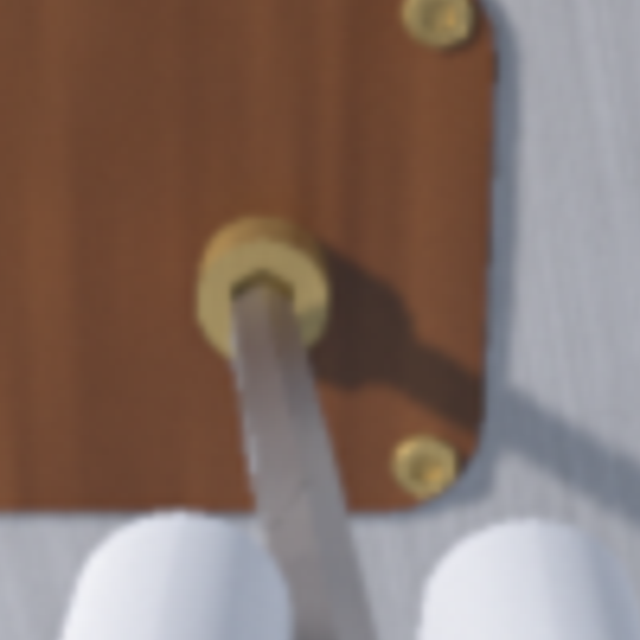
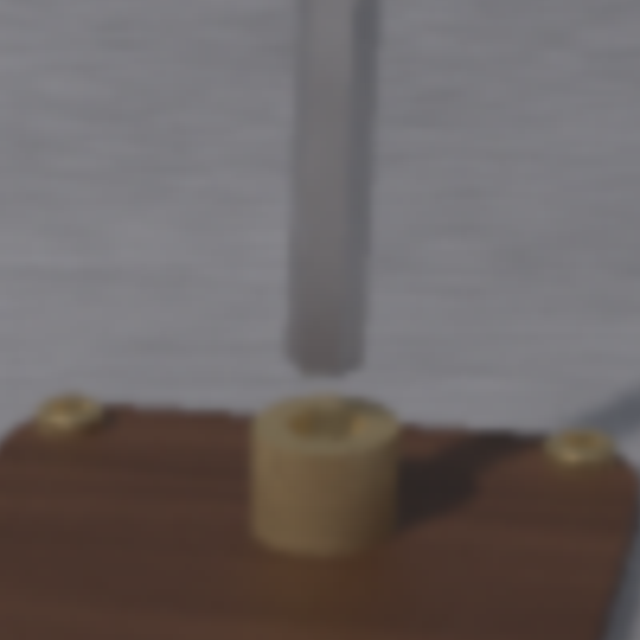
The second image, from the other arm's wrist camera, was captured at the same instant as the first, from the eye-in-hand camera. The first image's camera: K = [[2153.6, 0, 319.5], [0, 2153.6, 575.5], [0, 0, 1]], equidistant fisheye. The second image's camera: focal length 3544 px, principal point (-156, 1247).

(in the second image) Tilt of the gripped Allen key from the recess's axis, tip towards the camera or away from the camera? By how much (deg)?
Towards, 4 deg
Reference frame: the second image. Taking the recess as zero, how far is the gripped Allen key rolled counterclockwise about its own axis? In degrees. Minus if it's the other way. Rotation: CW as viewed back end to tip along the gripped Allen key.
0
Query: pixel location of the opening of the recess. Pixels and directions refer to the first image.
(262, 303)
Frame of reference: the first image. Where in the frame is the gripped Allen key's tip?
(261, 317)
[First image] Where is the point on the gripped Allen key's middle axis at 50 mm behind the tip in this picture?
(311, 565)
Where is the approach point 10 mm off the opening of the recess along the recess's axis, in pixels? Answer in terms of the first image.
(260, 340)
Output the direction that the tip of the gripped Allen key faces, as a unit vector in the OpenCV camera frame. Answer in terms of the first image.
[-0.09, -0.42, 0.91]
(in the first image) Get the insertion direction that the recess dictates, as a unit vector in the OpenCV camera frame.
[-0.01, -0.41, 0.91]
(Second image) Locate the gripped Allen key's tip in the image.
(324, 365)
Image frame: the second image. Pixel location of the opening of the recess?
(325, 423)
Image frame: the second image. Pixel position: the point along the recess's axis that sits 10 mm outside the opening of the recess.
(328, 296)
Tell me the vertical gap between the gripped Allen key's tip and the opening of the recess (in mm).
4.6 mm
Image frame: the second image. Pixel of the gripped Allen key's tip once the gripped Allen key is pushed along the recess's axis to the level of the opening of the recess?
(323, 423)
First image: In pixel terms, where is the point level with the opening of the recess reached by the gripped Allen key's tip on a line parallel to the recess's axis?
(261, 301)
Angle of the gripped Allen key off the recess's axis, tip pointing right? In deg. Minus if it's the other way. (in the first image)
-4
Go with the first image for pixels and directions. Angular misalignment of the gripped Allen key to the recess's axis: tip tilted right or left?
Left
